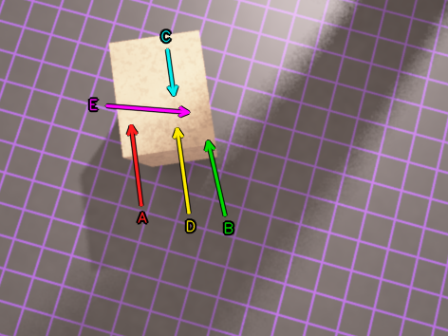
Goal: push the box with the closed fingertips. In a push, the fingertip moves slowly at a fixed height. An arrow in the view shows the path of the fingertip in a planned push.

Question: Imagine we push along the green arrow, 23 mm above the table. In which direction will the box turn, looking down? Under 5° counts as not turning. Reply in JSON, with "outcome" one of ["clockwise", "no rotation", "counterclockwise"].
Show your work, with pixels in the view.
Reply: The push goes from (225, 215) to (208, 141).
In the view, it goes mostly up.
The center of mass is at (171, 109). Projected to the push's height, it's at (175, 114).
The push's line passes right of the center of mass.
Pushing up, right of the center of mass, turns it counterclockwise.
Answer: {"outcome": "counterclockwise"}
